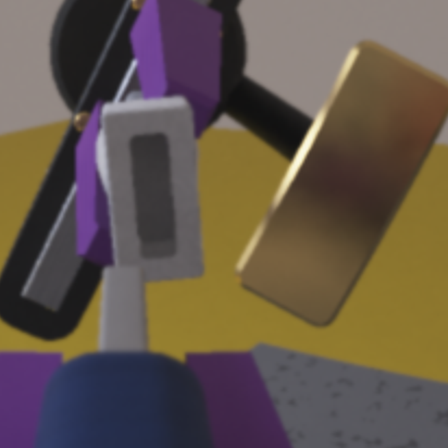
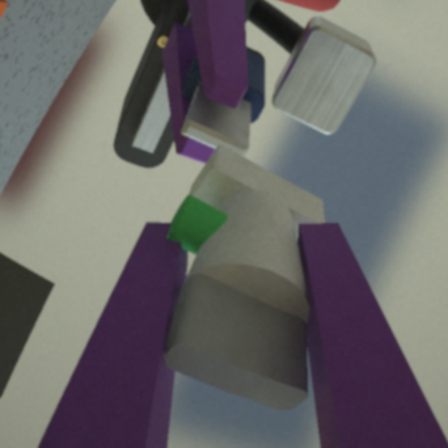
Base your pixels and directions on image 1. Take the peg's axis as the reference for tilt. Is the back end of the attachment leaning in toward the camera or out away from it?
away
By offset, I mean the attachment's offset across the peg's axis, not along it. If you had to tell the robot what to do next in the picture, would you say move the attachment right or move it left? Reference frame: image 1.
I'd say move it left.
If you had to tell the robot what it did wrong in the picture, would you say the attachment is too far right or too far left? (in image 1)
I'd say it's too far right.
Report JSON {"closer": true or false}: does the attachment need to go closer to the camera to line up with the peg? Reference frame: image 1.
{"closer": false}
